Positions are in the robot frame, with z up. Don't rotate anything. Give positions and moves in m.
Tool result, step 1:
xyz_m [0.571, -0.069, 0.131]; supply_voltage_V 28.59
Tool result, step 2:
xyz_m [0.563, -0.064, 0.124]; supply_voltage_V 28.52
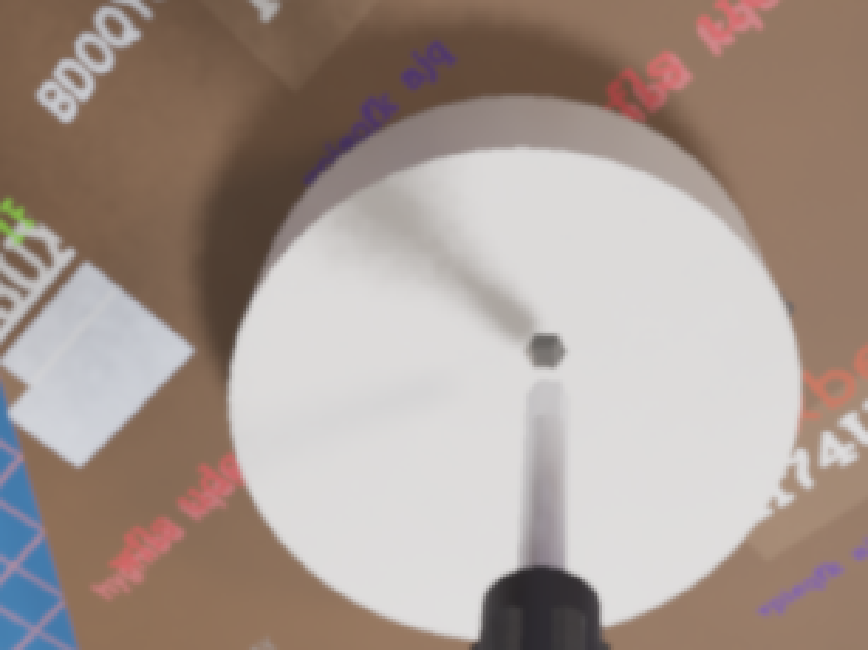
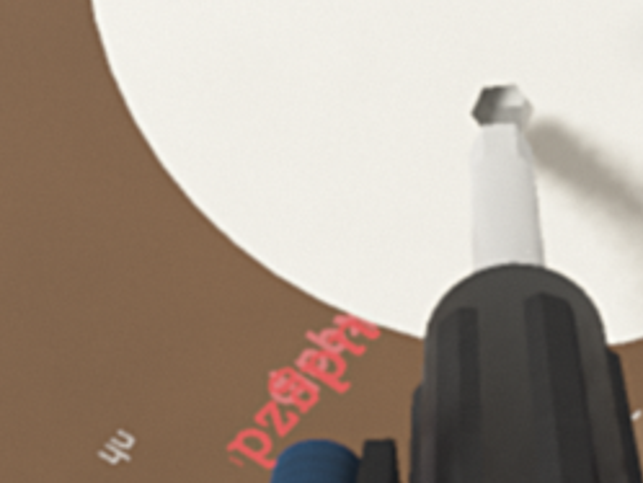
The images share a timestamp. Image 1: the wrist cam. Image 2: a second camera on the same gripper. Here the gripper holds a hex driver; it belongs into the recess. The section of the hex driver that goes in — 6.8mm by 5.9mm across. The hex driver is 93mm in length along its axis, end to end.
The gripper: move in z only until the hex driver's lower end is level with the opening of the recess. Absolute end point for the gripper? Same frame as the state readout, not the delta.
[0.563, -0.064, 0.112]

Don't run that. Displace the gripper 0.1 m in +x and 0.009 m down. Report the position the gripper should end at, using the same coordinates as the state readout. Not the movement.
[0.663, -0.064, 0.115]

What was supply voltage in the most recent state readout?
28.52 V

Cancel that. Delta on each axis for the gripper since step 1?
[-0.008, 0.005, -0.007]
